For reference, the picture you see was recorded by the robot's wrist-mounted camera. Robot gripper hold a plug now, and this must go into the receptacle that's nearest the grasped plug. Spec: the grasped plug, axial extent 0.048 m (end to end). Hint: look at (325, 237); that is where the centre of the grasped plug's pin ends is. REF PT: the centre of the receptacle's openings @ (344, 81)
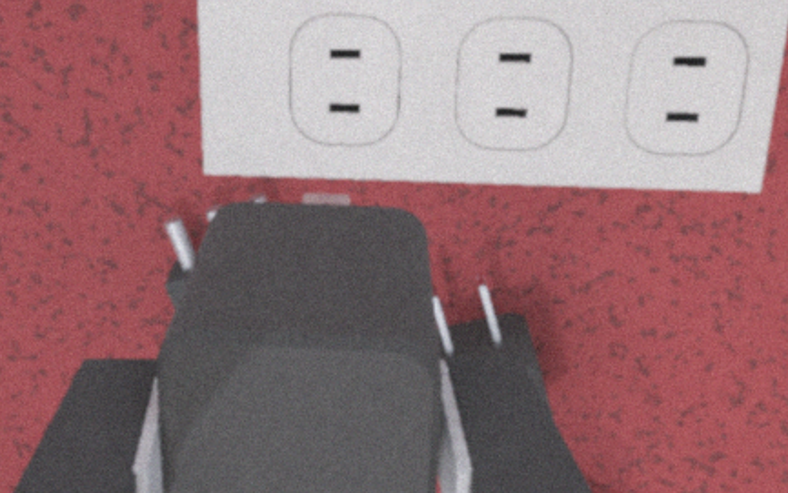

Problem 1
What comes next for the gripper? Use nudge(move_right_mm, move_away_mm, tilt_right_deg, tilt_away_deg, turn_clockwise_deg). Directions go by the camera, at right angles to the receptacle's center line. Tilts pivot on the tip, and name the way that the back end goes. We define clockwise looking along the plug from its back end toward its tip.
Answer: nudge(0.2, 0.2, 0, 0, 0)
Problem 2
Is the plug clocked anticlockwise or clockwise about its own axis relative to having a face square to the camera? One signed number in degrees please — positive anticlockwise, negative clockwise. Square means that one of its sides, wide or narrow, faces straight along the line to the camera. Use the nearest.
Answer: 6
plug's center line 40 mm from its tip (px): (303, 421)
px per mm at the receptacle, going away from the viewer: 4.3
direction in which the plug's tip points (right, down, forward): [0.08, -0.29, 0.95]
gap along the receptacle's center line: 74 mm
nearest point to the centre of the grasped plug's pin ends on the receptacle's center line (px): (327, 239)
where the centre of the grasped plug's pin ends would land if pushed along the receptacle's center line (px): (343, 80)
